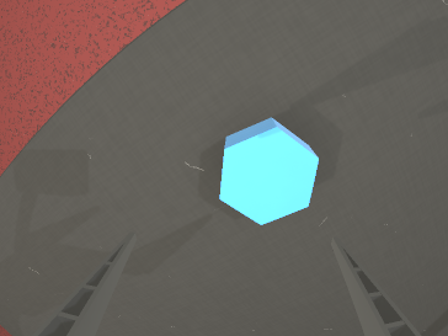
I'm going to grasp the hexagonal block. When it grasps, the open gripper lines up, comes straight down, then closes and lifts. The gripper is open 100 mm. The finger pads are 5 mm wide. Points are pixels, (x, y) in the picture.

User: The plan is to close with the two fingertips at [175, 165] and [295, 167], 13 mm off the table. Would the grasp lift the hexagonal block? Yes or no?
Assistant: No
